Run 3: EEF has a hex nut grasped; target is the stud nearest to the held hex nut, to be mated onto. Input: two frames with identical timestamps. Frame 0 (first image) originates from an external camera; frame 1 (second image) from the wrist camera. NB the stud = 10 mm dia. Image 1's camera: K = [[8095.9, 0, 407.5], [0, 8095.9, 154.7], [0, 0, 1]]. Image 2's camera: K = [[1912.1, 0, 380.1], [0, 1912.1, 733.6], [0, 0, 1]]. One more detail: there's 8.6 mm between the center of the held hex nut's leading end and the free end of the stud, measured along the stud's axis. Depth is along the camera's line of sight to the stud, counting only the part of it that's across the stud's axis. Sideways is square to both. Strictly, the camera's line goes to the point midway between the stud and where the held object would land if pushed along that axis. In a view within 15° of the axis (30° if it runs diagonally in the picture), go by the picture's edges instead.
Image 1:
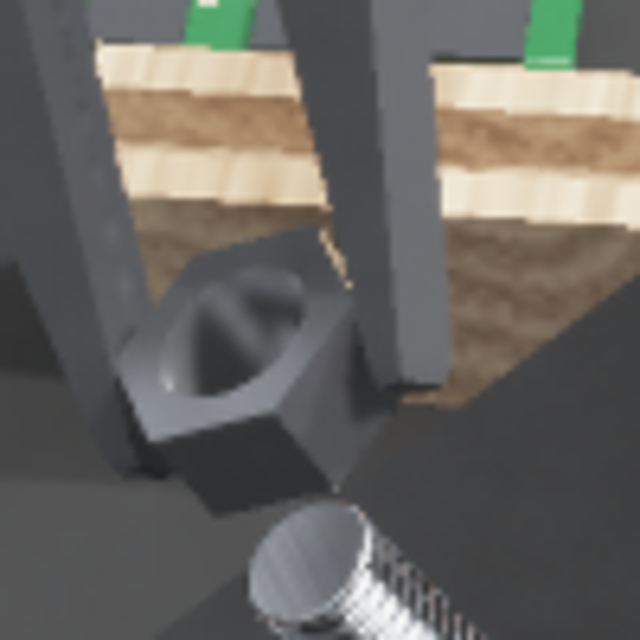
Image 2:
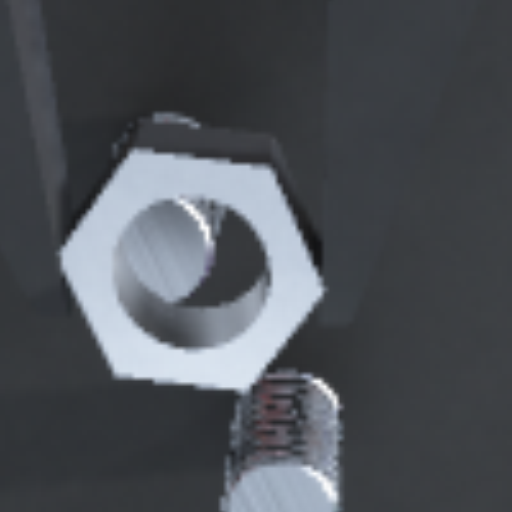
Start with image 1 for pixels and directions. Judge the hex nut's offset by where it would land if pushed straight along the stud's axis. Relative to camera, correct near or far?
Near
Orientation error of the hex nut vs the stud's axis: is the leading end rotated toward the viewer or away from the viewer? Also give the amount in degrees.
3° toward
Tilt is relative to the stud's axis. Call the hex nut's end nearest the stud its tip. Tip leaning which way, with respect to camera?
Toward the camera.
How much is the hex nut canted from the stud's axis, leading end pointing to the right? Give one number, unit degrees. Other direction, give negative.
-4
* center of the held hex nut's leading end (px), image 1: (298, 411)
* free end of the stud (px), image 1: (306, 560)
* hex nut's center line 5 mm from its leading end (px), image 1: (259, 364)
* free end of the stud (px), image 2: (150, 250)
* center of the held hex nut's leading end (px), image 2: (198, 236)
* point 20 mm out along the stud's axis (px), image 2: (122, 364)
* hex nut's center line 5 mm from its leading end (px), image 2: (194, 258)
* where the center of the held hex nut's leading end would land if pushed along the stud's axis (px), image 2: (207, 192)
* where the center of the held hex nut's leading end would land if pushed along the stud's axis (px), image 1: (367, 482)
